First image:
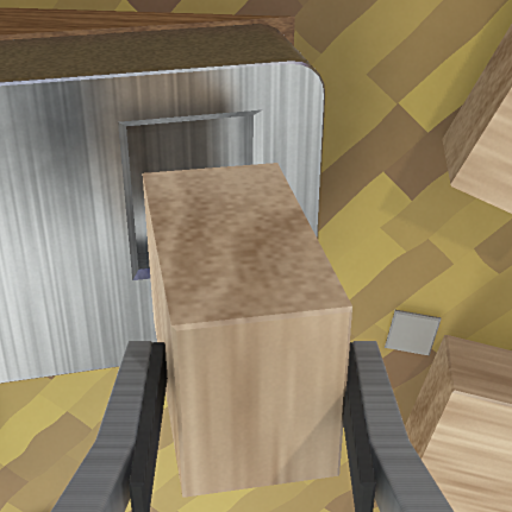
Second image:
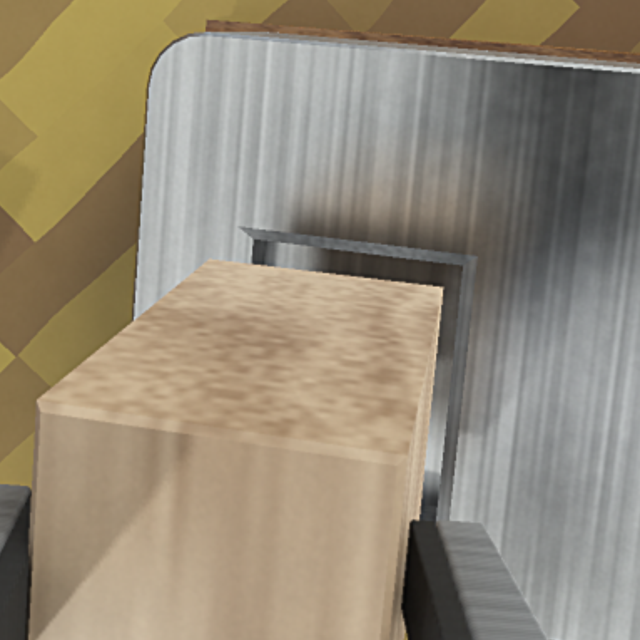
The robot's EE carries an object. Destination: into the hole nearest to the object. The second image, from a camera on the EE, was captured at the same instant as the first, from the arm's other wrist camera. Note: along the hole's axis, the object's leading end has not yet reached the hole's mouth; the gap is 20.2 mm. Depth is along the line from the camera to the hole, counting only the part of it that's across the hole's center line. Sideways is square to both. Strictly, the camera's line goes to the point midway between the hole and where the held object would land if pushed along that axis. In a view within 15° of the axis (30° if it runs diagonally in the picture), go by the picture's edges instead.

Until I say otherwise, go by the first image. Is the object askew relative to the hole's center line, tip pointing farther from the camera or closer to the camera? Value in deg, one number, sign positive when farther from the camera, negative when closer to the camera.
0.9
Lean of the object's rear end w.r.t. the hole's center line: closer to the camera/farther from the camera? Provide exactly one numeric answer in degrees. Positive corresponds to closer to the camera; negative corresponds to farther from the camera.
0.9
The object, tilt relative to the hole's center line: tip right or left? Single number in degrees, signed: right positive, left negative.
2.3
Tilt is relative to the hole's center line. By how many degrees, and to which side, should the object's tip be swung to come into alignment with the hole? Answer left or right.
2.3 degrees, left
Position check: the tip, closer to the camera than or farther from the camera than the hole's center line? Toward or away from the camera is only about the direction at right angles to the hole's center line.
farther
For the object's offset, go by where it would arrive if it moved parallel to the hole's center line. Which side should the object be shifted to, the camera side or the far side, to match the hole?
The camera side, 2.0 mm.
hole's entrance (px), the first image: (195, 198)
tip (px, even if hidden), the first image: (212, 243)
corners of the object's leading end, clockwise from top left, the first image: (145, 174), (273, 164), (271, 304), (156, 316)
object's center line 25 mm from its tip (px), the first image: (230, 300)
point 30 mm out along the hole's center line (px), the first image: (218, 257)
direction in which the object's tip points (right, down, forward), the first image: [-0.19, -0.54, 0.82]
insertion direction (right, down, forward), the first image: [-0.23, -0.53, 0.81]
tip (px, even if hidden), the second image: (312, 417)
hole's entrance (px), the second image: (341, 387)
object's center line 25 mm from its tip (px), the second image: (277, 491)
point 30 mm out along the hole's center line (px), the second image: (299, 458)
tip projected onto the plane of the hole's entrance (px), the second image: (339, 374)
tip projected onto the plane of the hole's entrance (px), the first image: (197, 205)
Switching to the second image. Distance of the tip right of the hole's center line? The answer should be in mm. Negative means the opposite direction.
-1.3
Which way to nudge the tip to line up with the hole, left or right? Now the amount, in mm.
1.3 mm right
